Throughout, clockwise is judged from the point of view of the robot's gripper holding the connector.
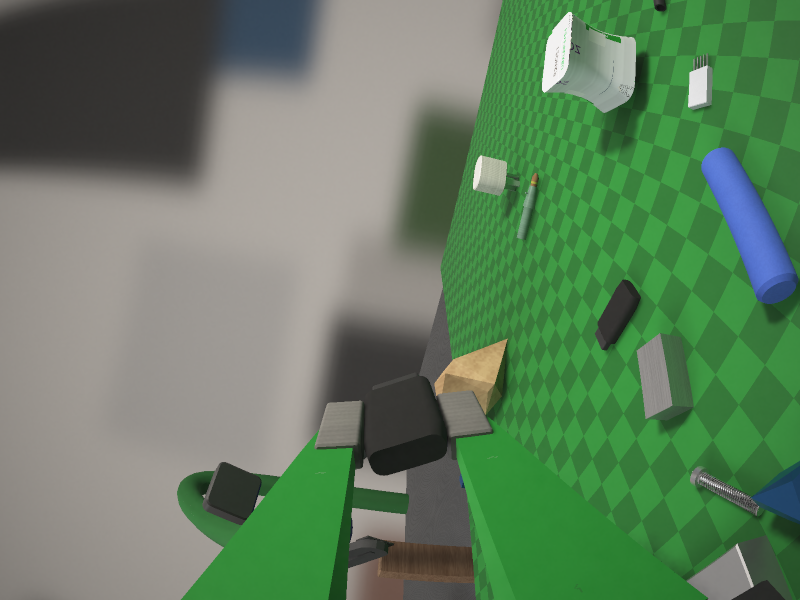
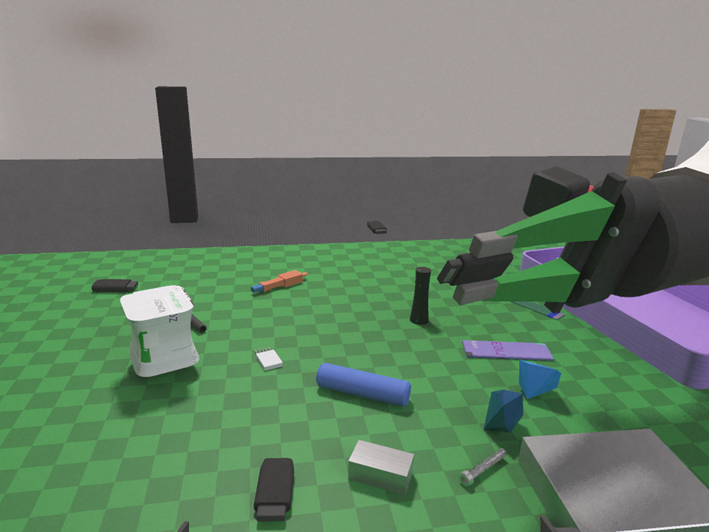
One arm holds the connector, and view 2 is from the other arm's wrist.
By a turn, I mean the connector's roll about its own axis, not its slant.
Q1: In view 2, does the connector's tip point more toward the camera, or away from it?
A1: toward

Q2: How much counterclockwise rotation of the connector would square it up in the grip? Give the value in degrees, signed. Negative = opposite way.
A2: -13.2

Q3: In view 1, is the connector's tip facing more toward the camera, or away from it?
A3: away
